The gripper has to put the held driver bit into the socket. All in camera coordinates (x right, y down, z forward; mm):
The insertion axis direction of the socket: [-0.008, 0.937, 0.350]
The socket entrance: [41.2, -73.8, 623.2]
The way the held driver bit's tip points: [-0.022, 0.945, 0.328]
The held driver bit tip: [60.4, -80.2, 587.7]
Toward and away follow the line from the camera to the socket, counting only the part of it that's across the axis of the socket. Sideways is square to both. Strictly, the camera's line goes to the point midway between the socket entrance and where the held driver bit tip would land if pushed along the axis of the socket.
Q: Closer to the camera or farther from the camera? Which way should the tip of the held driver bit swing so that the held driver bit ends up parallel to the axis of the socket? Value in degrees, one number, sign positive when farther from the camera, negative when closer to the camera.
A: +1

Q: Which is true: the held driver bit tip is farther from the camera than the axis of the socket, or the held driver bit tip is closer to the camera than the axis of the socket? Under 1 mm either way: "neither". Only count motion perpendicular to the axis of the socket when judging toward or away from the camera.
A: closer

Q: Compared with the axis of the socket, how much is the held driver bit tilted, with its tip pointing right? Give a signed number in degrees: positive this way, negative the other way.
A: -1

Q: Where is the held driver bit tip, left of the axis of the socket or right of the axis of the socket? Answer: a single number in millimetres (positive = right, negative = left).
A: +21.6
